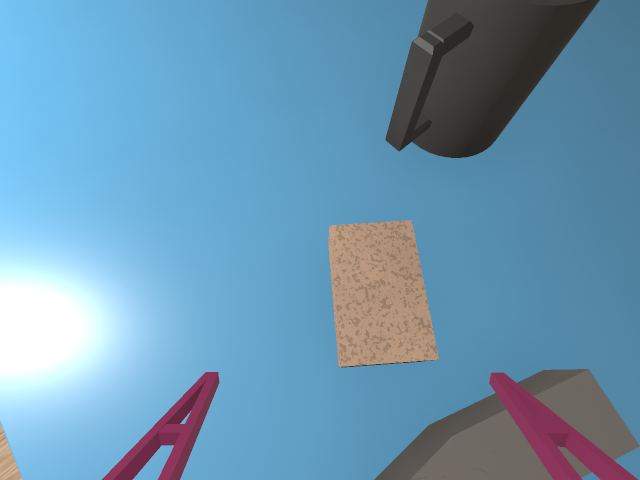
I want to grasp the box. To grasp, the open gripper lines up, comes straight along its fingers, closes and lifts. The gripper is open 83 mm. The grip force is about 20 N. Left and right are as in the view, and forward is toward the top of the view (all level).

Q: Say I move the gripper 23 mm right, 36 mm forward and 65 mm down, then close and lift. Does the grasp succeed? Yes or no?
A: Yes
